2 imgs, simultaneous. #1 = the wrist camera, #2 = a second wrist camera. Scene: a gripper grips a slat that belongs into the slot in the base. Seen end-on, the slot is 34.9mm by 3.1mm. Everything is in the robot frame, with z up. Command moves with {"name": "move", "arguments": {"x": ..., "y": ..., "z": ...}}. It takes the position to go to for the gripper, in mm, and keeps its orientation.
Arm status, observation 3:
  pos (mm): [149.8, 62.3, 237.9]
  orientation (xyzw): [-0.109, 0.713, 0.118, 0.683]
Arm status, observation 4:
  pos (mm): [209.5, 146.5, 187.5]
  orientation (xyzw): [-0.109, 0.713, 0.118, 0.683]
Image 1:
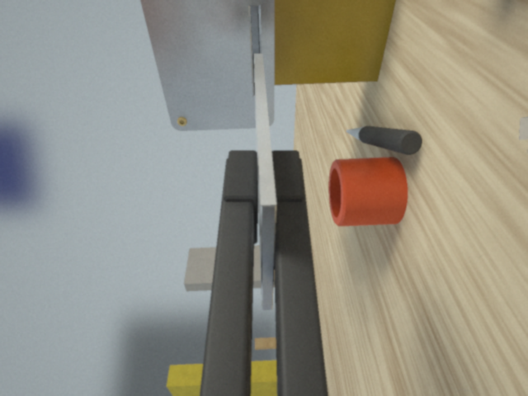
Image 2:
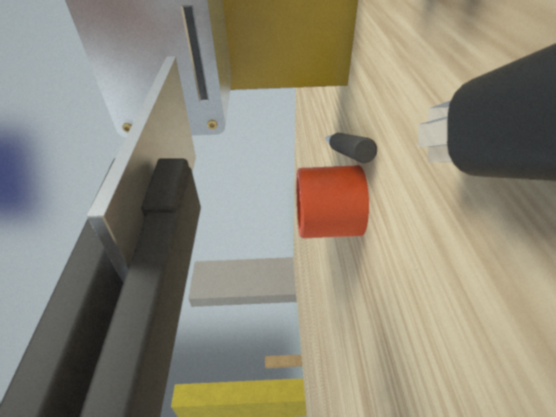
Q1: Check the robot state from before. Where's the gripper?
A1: [209.5, 146.5, 187.5]
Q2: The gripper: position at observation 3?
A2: [149.8, 62.3, 237.9]
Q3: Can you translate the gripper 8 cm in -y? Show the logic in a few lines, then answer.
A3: Now at [209.5, 146.5, 187.5]
Move by [0.0, -80.0, 0.0]
x: 209.5 + 0.0 = 209.5
y: 146.5 - 80.0 = 66.5
z: 187.5 + 0.0 = 187.5
So: {"name": "move", "arguments": {"x": 209.5, "y": 66.5, "z": 187.5}}
